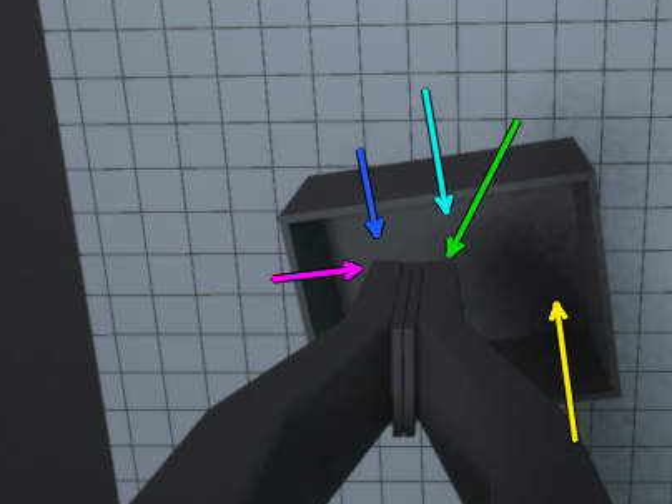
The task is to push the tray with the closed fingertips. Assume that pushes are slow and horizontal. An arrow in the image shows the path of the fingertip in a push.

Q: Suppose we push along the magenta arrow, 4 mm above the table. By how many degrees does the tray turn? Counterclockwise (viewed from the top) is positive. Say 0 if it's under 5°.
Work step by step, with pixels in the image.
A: The push goes from (274, 279) to (359, 268).
In the image, it goes mostly right.
The center of mass is at (455, 272). Projected to the push's height, it's at (455, 257).
The push's line passes through the center of mass.
Pushing right, through the center of mass, slides it with almost no turn.
Answer: 0
